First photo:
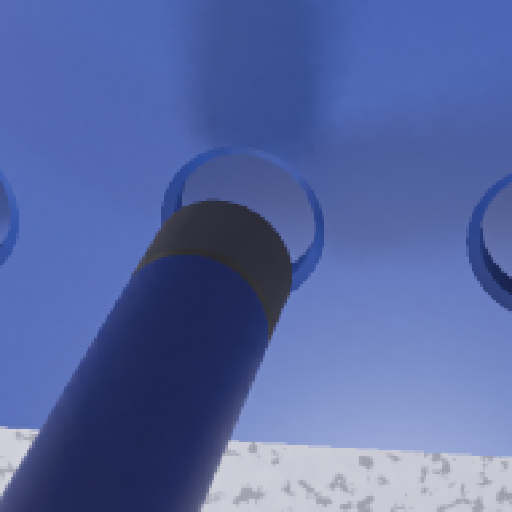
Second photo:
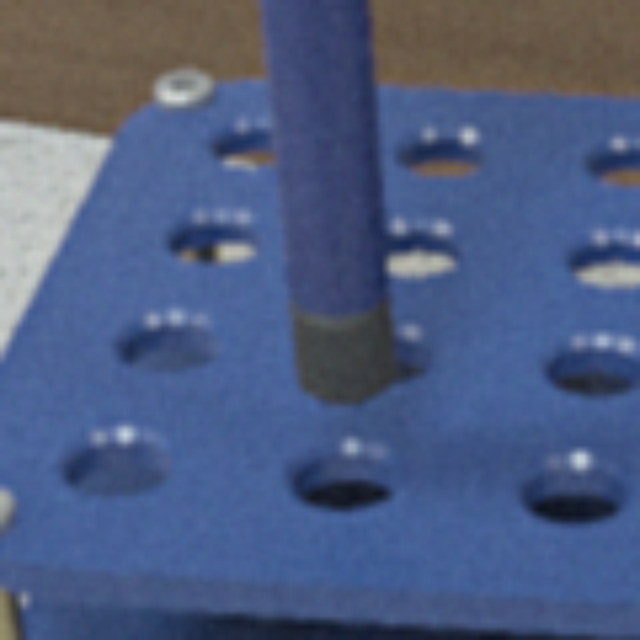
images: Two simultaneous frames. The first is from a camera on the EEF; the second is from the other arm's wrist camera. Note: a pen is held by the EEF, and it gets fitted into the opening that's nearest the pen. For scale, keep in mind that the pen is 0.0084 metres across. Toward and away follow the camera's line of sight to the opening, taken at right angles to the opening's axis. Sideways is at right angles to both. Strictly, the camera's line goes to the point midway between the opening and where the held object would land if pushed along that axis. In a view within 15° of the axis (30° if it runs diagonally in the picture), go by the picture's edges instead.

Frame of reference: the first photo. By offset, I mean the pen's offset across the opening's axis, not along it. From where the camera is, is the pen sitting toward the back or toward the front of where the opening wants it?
front
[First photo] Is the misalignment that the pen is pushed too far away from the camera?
No
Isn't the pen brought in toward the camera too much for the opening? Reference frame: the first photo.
Yes
